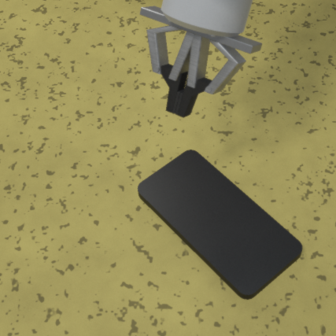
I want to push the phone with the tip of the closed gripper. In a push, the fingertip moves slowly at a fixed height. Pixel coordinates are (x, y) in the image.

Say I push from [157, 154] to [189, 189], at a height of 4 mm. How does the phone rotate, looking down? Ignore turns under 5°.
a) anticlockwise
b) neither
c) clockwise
b
